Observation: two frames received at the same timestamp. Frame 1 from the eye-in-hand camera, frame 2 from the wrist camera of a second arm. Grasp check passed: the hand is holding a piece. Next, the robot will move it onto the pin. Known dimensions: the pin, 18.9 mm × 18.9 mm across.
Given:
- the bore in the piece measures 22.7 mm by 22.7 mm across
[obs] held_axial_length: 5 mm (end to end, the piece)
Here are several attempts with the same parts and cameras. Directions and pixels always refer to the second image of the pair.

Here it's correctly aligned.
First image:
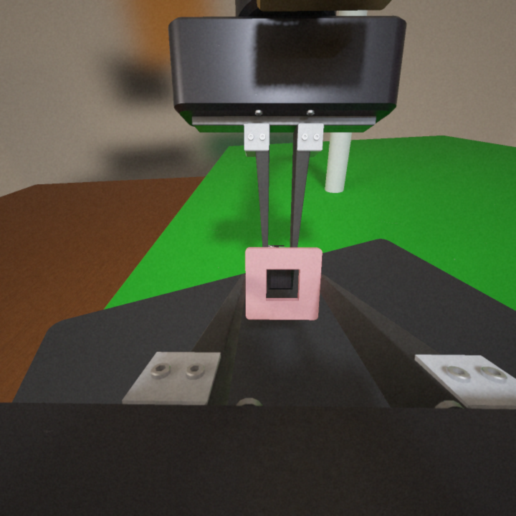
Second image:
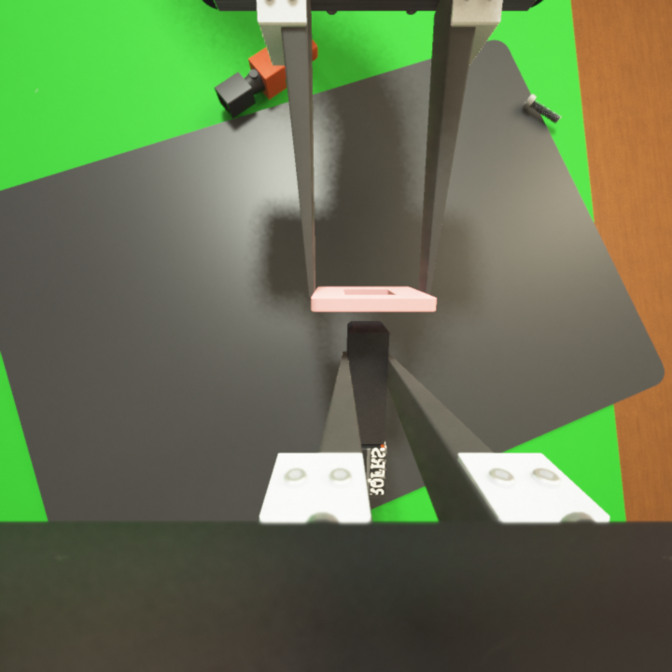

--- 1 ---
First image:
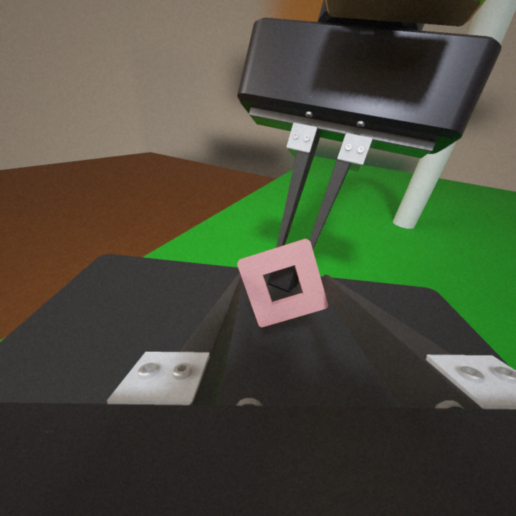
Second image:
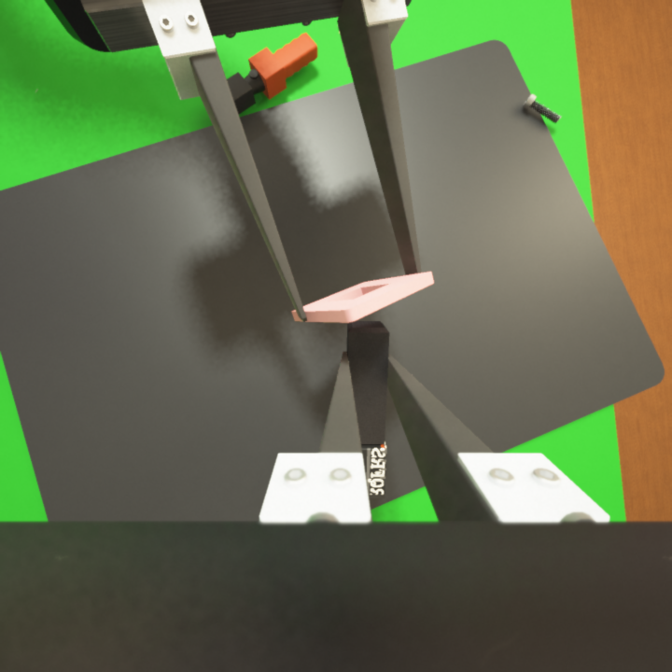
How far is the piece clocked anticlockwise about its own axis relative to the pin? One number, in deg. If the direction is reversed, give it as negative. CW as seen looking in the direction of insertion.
34

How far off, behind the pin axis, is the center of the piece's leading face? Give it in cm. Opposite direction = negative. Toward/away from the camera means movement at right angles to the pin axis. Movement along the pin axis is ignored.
0.00

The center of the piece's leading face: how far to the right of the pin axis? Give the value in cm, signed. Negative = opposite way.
-0.34

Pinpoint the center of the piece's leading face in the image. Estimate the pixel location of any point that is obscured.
(360, 303)

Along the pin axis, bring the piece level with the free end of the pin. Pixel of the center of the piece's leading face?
(360, 323)
